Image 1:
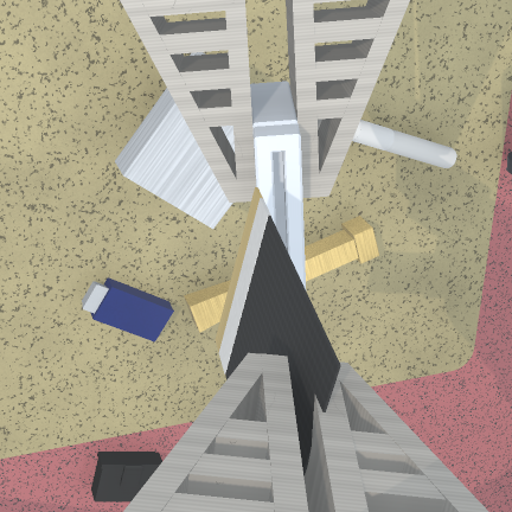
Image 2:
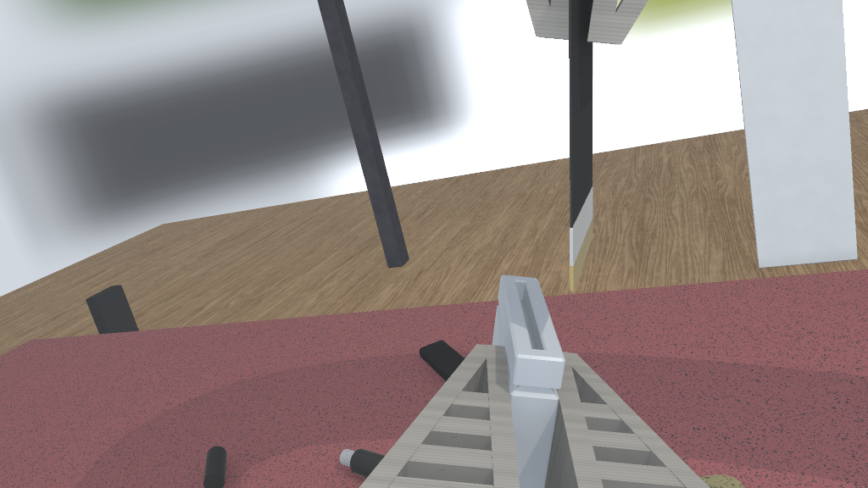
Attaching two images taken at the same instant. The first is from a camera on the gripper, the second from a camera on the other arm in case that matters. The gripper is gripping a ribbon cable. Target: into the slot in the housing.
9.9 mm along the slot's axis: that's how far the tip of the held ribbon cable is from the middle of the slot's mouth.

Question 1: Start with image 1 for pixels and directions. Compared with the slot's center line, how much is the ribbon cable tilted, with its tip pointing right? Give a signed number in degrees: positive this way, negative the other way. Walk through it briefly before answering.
Tip at x=235, y=266
30 mm back along its center line: x=274, y=375
If it were straight, that would be at x=239, y=377
The difference has a component of 34.5 px right
At about 7.52 px/mm, that's 34.5 / 7.52 = 4.6 mm
Its back end leans asin(4.6 / 30) = 9° that way, so its tip points left
=> -9
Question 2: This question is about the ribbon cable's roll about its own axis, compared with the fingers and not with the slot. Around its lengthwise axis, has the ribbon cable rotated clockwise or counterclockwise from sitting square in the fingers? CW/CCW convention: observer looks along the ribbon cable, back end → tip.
clockwise
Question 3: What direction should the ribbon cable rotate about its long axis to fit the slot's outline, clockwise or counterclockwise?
counterclockwise
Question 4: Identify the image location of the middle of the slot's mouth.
x=281, y=233
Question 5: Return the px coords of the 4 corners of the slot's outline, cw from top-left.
x=272, y=153, x=283, y=152, x=290, y=306, x=280, y=307
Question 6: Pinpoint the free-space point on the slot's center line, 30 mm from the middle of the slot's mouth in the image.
x=295, y=330
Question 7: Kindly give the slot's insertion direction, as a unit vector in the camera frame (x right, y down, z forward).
[0.05, -0.44, 0.90]
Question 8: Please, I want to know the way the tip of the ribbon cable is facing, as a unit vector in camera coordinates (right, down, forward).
[-0.11, -0.44, 0.89]
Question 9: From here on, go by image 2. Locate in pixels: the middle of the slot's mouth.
x=528, y=310
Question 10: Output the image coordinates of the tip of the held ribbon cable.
x=582, y=261
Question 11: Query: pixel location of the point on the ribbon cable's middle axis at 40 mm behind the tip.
x=582, y=15
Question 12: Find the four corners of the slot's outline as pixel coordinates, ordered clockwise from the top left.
x=516, y=280, x=525, y=281, x=544, y=349, x=532, y=348
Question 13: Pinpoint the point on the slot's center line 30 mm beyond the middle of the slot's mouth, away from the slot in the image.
x=552, y=140
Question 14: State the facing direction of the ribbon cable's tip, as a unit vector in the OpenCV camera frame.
[0.07, 0.96, 0.29]
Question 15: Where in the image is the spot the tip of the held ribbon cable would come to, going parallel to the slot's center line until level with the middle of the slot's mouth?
x=573, y=313
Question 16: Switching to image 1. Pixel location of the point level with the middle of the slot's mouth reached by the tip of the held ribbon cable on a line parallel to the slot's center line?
x=234, y=238
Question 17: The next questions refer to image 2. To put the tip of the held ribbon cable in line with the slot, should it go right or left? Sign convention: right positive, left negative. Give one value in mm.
-7.8
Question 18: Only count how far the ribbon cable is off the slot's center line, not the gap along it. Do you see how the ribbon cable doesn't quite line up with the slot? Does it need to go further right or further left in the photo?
It needs to go further left.
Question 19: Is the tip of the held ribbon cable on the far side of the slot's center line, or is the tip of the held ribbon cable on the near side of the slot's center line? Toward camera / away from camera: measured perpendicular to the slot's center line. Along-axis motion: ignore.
far side
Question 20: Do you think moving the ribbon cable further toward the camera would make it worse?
No
